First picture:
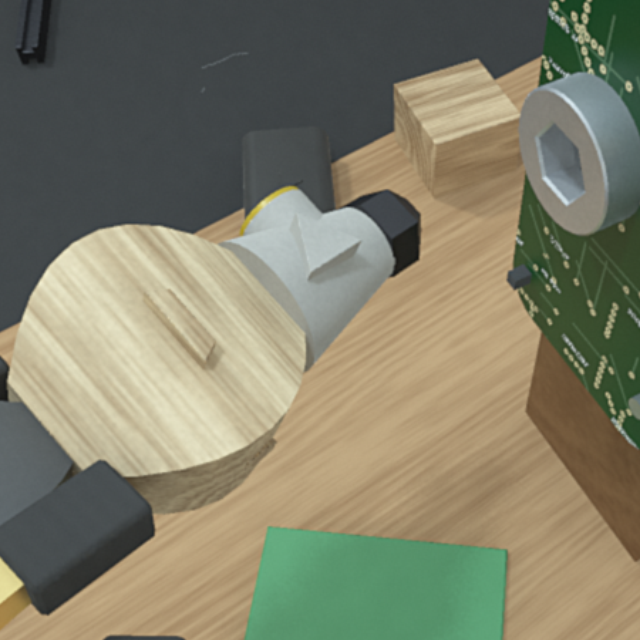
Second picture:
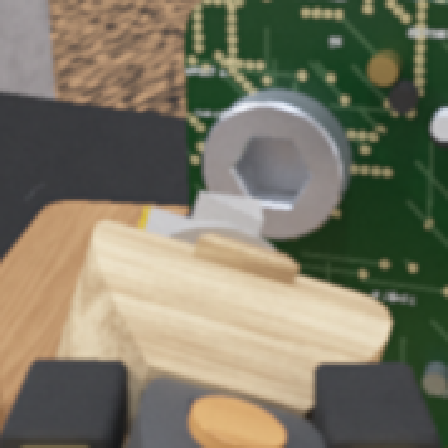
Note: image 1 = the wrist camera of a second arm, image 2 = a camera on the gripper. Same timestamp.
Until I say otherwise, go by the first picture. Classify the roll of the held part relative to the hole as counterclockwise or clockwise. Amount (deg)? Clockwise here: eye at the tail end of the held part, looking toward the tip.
Clockwise, 17°

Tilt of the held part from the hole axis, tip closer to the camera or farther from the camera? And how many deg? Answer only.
Farther, 18°

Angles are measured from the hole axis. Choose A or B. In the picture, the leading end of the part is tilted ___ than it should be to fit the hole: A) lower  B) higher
B

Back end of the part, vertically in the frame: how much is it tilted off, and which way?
8°, down

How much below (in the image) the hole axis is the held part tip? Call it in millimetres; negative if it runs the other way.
-1.5

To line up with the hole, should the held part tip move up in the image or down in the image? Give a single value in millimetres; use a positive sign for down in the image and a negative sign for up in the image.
1.5

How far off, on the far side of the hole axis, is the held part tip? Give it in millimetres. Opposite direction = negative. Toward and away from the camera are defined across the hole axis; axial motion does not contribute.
-1.9

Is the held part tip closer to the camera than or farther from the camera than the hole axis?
Closer
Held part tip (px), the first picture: (408, 216)
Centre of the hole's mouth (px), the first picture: (559, 164)
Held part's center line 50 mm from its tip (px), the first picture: (148, 380)
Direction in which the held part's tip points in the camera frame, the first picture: [0.65, -0.52, 0.55]
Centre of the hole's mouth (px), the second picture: (270, 172)
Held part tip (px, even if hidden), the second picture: (218, 230)
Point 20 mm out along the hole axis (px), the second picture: (237, 218)
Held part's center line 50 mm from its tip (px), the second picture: (214, 367)
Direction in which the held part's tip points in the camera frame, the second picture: [0.00, -0.14, 0.99]
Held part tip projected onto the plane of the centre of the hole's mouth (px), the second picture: (270, 159)
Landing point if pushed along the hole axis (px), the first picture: (561, 153)
